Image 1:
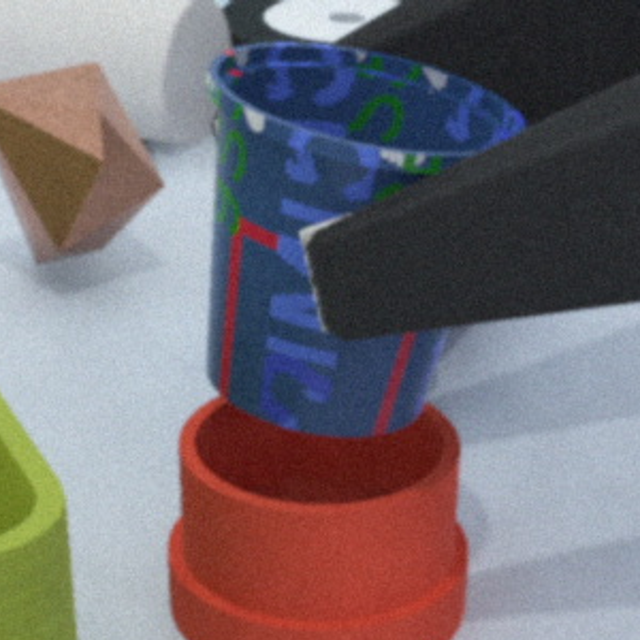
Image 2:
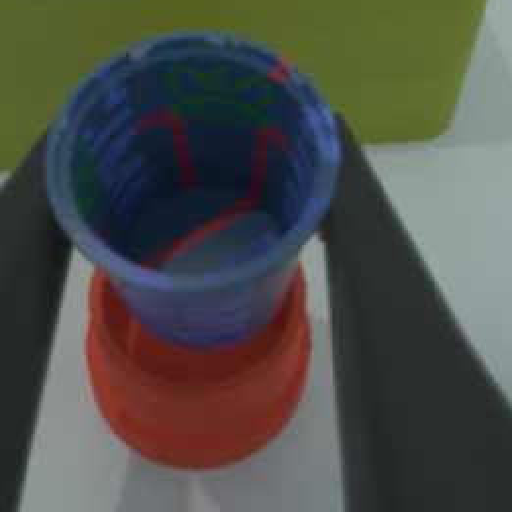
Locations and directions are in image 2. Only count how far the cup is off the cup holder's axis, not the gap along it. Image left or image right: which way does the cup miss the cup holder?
Image right
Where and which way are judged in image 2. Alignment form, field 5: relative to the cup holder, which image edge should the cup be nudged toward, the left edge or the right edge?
Left edge
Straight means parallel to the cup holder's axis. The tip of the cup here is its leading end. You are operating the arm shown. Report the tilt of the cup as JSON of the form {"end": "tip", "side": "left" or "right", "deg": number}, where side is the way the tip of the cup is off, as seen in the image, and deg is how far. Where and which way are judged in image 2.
{"end": "tip", "side": "right", "deg": 2.4}
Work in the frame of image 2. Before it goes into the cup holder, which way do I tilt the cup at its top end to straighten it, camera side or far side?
Far side
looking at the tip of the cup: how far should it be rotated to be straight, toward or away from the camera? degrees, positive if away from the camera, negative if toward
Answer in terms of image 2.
-8.8°
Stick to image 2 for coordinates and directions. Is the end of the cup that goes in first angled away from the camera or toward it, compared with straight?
away
